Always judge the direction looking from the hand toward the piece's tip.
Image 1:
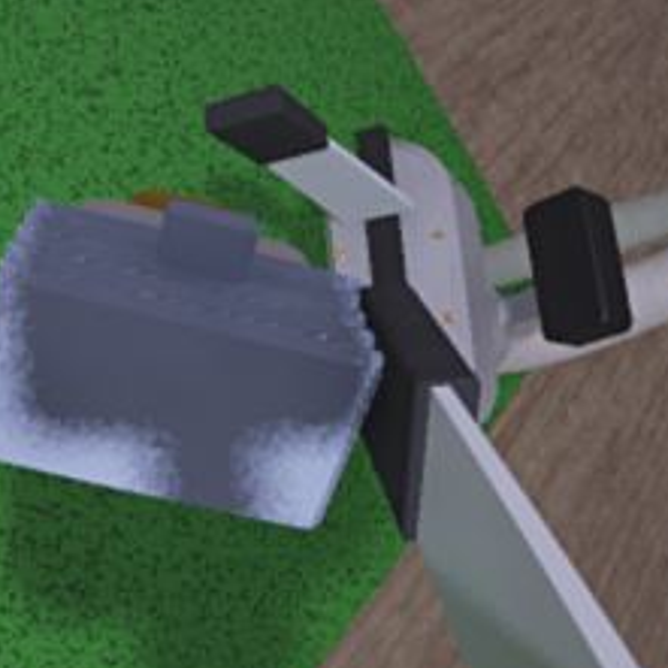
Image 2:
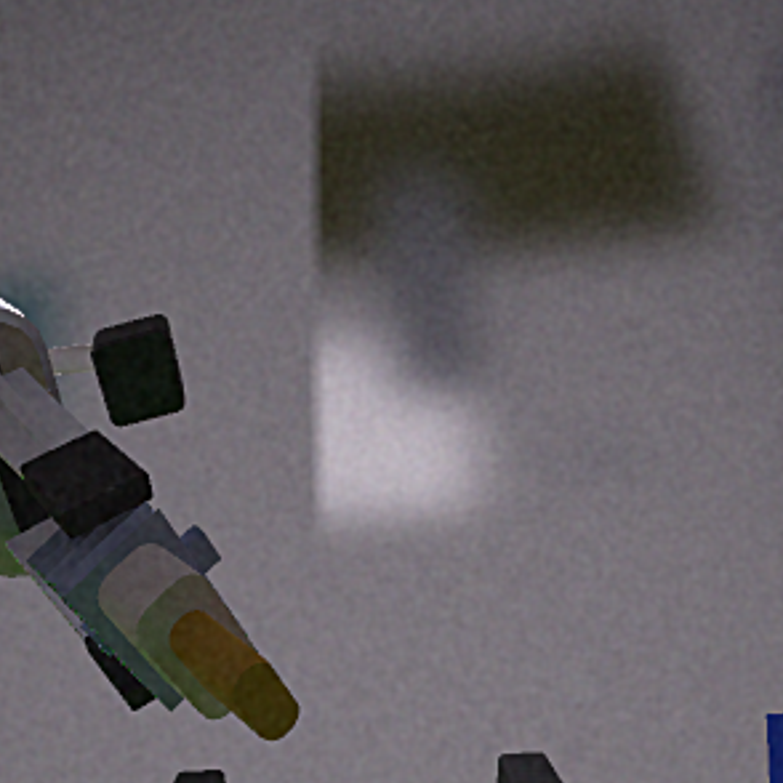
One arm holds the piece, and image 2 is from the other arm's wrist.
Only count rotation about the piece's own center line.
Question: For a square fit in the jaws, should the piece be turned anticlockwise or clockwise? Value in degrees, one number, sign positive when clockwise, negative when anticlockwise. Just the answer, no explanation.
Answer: -16.5
